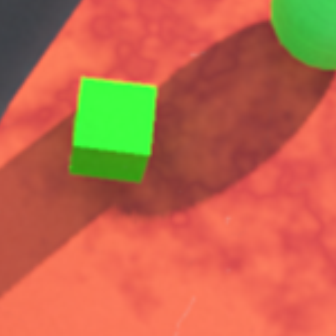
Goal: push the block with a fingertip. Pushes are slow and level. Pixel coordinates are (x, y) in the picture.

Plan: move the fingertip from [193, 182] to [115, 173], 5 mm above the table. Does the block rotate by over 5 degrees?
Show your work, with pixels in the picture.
In the picture, it goes mostly left.
The center of mass is at [111, 130]. Projected to the push's height, it's at [109, 140].
The push's line passes below the center of mass.
Pushing left, below the center of mass, turns it clockwise.
Answer: Yes
